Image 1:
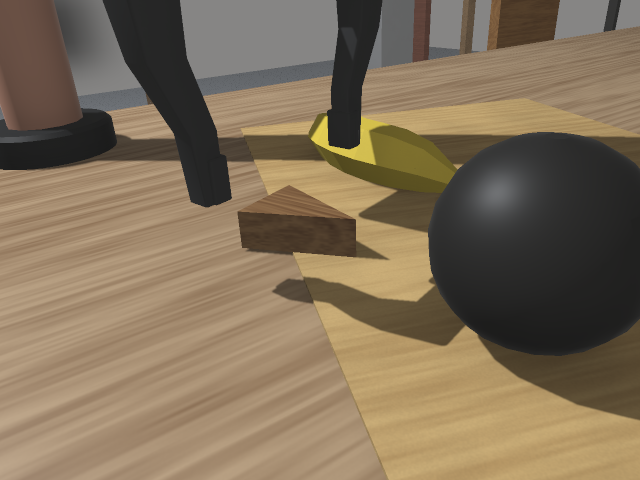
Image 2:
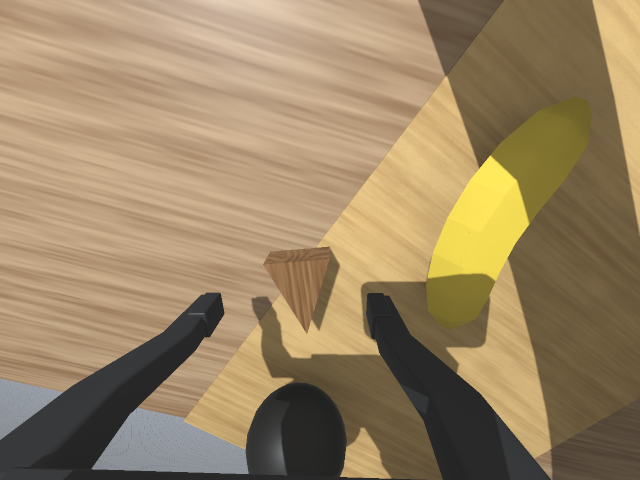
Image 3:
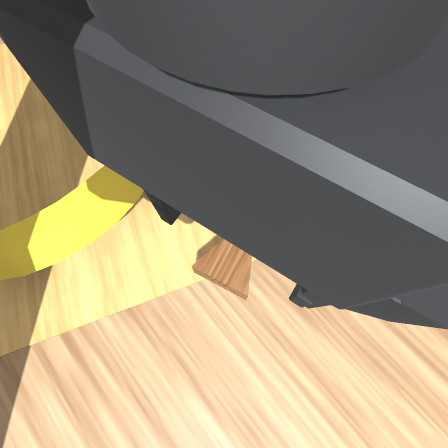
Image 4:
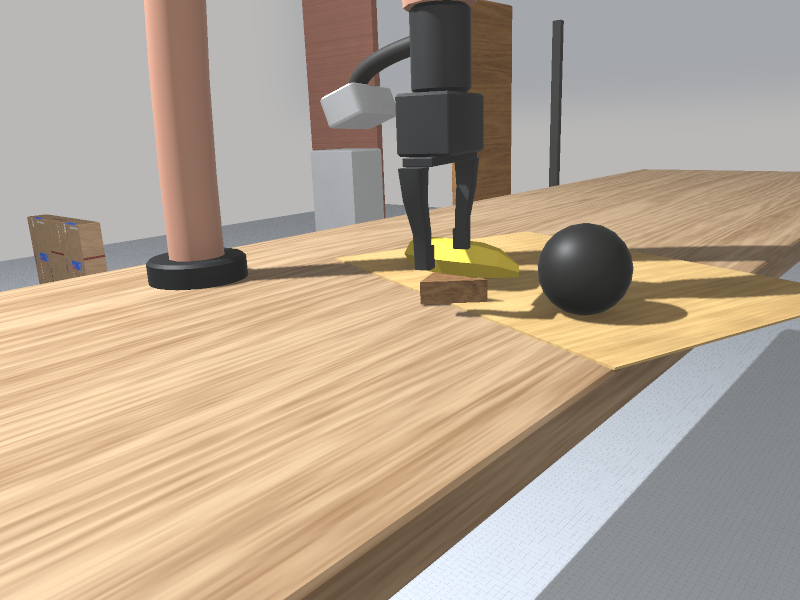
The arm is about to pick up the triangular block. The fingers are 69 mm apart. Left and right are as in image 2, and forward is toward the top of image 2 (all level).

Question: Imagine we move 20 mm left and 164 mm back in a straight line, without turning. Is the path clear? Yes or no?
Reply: No
